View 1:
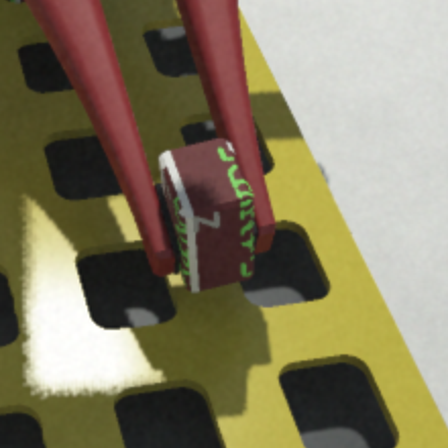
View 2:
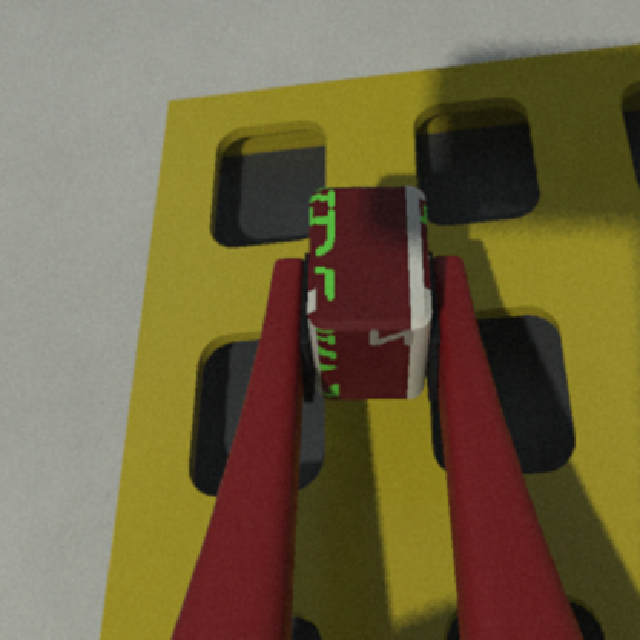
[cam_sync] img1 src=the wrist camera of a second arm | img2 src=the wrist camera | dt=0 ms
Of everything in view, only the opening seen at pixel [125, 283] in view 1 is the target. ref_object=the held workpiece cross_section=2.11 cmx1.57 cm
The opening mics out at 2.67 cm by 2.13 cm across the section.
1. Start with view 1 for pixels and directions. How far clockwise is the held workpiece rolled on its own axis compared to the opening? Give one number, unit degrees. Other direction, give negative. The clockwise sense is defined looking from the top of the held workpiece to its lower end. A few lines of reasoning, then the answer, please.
Across its lower end, its midline runs from [180, 262] to [238, 248]
Matched to the opening, that would run from [180, 262] to [238, 248]
So it's rolled about 0°
=> 0
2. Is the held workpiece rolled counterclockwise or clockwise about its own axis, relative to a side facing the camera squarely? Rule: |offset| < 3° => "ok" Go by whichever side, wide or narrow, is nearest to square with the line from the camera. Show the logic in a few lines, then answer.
Across its lower end, its midline runs from [180, 262] to [238, 248]
Square to the camera, that would run from [179, 257] to [240, 253]
So it's rolled about 13° counterclockwise
=> counterclockwise
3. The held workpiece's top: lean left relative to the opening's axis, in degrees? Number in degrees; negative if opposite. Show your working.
Lower end at [209, 255]
20 mm back along its center line: [205, 192]
If it were straight, that would be at [221, 192]
The difference has a component of 15.1 px left
At about 4.71 px/mm, that's 15.1 / 4.71 = 3.2 mm
Its top leans asin(3.2 / 20) = 9° that way, so its lower end points right
=> 9
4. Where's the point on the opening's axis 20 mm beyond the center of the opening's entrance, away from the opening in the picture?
[130, 225]
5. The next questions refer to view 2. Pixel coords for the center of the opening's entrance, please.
[497, 388]
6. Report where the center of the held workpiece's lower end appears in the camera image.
[369, 332]
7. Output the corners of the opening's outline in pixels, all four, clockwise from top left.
[424, 315], [556, 303], [580, 470], [433, 481]
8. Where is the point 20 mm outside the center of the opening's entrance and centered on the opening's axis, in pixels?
[487, 329]
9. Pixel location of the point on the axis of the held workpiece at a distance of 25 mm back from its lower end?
[368, 252]
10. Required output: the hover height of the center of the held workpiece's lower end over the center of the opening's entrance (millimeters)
11.9 mm
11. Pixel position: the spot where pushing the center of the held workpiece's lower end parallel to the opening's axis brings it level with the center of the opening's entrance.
[381, 366]
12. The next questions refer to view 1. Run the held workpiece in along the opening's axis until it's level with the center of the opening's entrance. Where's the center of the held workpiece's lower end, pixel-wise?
[203, 289]
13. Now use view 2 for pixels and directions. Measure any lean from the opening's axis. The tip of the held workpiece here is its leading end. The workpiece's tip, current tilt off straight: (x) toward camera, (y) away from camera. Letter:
y
